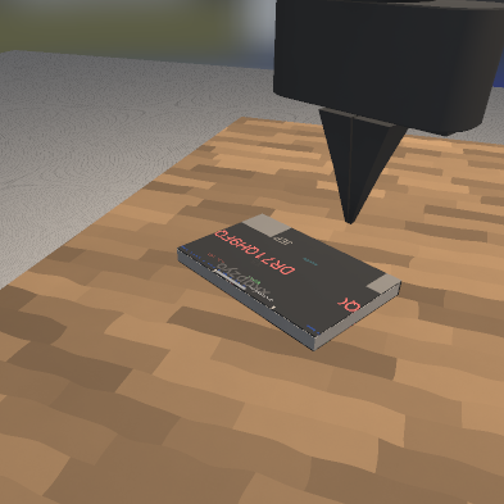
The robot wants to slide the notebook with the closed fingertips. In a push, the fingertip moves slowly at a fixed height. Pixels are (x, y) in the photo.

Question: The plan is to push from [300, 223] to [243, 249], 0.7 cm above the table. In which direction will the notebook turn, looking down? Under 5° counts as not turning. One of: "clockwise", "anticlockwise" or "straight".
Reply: anticlockwise
